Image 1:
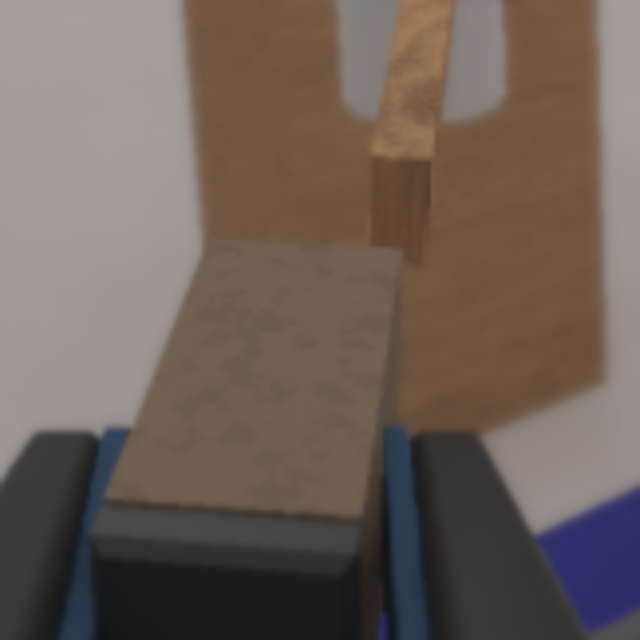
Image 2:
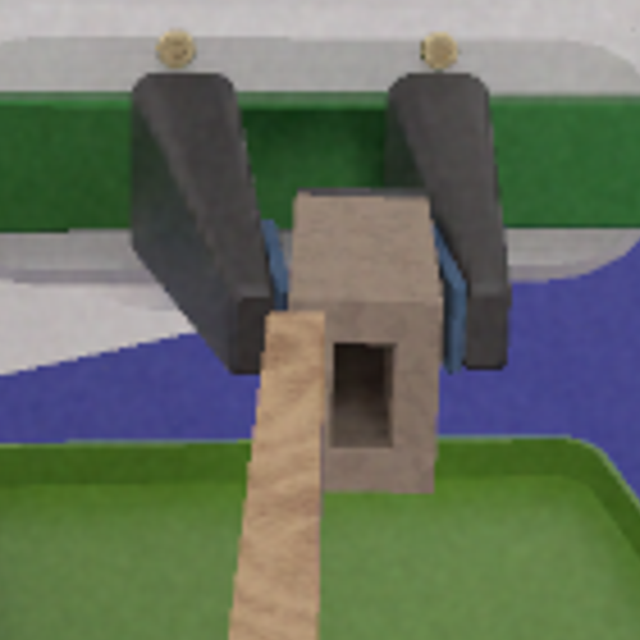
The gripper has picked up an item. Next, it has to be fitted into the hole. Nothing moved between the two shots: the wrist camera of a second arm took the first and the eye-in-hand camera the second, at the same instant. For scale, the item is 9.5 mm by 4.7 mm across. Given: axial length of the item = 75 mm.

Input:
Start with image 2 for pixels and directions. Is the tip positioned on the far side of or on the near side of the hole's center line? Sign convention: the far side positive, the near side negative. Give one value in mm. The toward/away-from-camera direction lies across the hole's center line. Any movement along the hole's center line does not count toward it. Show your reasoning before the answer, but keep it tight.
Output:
Image 2: tip at (296, 366), hole at (362, 397)
Image 1: tip at (398, 211), hole at (304, 360)
Let g be the gap along the axis, d the offset away from image 2's camera, and s the offset to the right in image 2
s ≈ -5.9 mm
In image 2 it looks -2.8 mm out along the axis: 0.39 g + 0.92 d + 0.04 s = -2.8
In image 1 it looks 12.6 mm out along the axis: 0.52 g - 0.84 d - 0.16 s = 12.6
Solving: g = 10.6 mm, d = -7.3 mm
Answer: -7.3
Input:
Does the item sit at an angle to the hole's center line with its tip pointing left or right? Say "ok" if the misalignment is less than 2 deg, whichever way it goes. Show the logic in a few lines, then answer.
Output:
Tip at (296, 366)
30 mm back along its center line: (286, 502)
If it were straight, that would be at (287, 529)
The difference has a component of 0.7 px left
At about 14.21 px/mm, that's 0.7 / 14.21 = 0.0 mm
Its rear end leans asin(0.0 / 30) = 0° that way
Answer: ok
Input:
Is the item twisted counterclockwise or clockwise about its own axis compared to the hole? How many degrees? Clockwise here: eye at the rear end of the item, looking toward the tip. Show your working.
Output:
Across its tip, its midline runs from (268, 366) to (323, 366)
Matched to the hole, that would run from (268, 365) to (323, 367)
So it's rolled about 2° counterclockwise
Answer: Counterclockwise, 2 deg
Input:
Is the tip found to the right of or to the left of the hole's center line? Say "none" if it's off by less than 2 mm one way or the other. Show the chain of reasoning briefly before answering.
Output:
Tip at (296, 366), hole at (362, 397)
Gap along the axis ≈ 10.7 mm
Pushed straight in, it lands at (298, 321)
Its miss has a component of 64.3 px left
Scale that way ≈ 10.97 px/mm
Offset = 64.3 / 10.97 = 5.9 mm
Answer: Left
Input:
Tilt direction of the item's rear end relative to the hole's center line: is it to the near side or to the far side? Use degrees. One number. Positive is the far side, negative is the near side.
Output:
-4
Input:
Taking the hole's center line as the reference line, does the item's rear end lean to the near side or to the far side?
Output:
Near side
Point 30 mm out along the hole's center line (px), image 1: (345, 188)
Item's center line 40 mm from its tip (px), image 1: (428, 13)
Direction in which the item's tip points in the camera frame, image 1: [-0.12, 0.34, -0.93]
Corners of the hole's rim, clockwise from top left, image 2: (334, 344), (394, 345), (389, 450), (330, 448)
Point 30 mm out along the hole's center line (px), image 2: (366, 552)
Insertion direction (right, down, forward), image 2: [-0.02, -0.25, 0.97]
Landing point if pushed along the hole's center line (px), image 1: (388, 275)
